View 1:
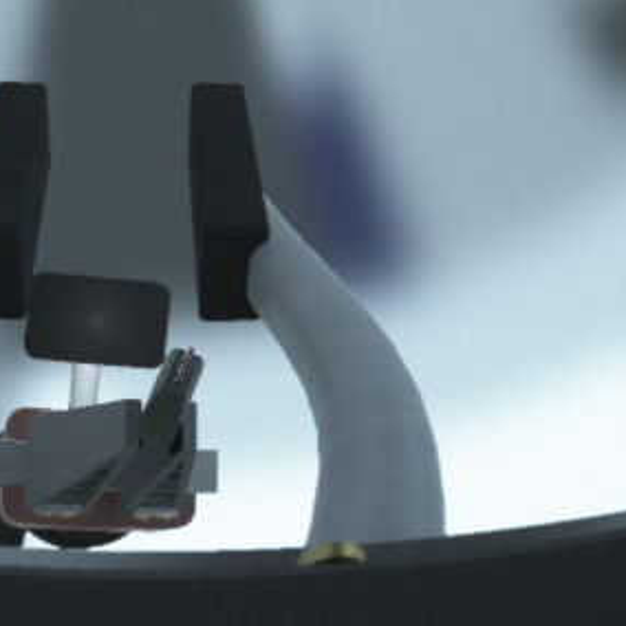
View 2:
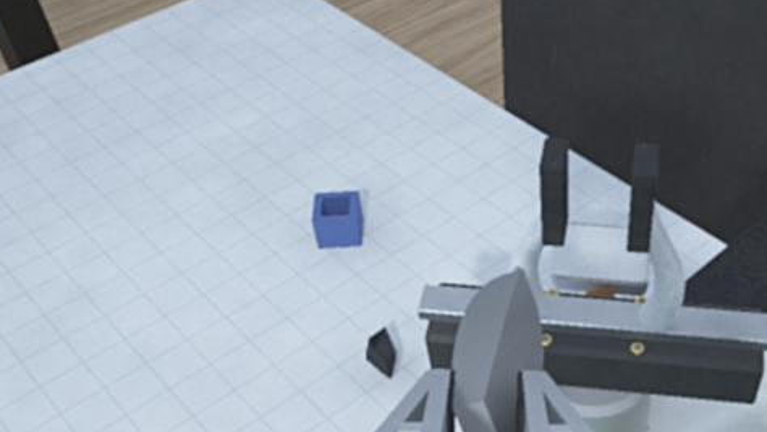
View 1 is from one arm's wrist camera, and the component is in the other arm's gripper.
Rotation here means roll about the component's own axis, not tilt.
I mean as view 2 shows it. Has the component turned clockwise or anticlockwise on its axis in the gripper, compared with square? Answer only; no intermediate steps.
Anticlockwise
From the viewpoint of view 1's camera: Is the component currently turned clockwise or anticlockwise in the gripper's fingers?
Clockwise
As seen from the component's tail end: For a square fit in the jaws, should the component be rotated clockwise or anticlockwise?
Clockwise
